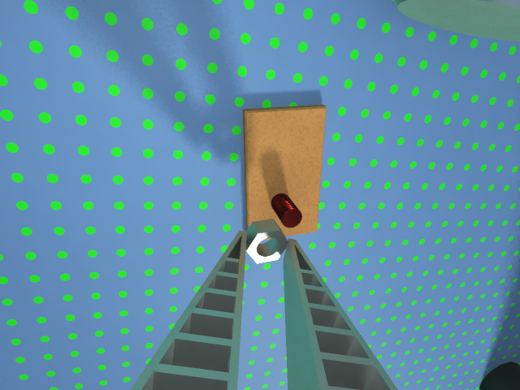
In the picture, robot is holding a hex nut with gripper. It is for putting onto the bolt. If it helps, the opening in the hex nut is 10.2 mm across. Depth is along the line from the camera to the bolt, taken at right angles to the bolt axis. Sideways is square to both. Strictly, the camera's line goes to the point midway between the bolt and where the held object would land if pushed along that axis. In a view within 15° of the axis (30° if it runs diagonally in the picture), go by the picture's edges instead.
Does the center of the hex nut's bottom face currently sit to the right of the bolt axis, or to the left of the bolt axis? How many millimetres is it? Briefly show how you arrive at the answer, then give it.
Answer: Leading end at [262, 234], bolt at [292, 218]
Gap along the axis ≈ 3.6 mm
Pushed straight on, it lands at [260, 230]
Its miss has a component of 33.4 px left
Scale that way ≈ 2.26 px/mm
Offset = 33.4 / 2.26 = 14.8 mm
Final answer: left, 14.8 mm
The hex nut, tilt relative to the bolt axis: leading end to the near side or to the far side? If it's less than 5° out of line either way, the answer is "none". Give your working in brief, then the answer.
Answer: If it were straight, the hex nut would be seen about 35° from end-on
It's seen about 42° from end-on
Its rear end leans 42 - 35 = 7° to the far side, so its leading end points to the near side
Final answer: near side
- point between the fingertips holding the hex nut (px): [265, 246]
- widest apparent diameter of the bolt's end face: 21 px
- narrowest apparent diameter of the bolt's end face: 17 px
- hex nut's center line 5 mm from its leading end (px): [265, 241]
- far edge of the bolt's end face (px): [296, 226]
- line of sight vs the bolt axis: 35°
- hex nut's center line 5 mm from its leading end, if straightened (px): [265, 240]
